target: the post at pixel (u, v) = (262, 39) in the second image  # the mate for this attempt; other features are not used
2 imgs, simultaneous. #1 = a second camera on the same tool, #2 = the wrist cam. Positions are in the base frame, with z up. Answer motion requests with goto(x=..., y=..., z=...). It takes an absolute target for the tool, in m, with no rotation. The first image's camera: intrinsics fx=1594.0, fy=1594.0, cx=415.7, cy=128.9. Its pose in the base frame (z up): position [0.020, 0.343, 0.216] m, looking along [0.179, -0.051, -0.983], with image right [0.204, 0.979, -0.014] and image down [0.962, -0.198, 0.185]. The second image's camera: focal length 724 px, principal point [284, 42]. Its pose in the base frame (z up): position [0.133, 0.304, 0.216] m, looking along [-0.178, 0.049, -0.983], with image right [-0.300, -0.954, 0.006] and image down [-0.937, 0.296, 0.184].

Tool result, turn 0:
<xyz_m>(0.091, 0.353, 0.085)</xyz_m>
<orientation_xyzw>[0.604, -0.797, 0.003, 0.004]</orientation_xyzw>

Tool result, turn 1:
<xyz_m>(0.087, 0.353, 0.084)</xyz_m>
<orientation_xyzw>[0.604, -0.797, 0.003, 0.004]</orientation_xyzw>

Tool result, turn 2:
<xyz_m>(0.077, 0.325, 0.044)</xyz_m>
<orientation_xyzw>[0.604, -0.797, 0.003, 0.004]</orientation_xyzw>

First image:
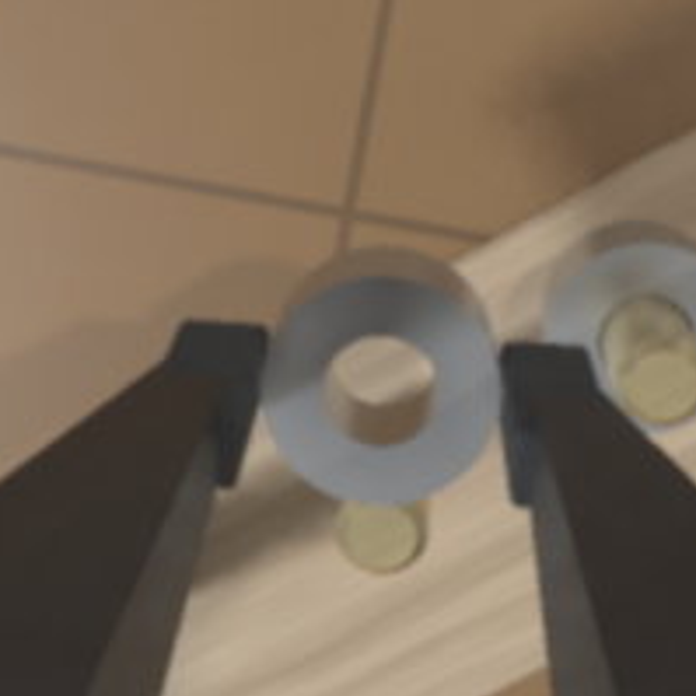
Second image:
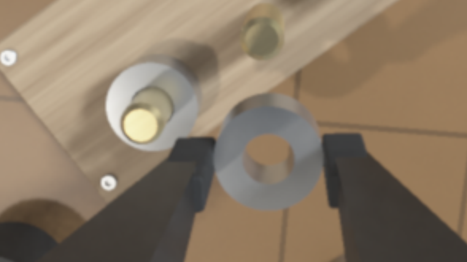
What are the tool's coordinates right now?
(0.077, 0.325, 0.044)

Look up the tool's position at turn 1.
(0.087, 0.353, 0.084)
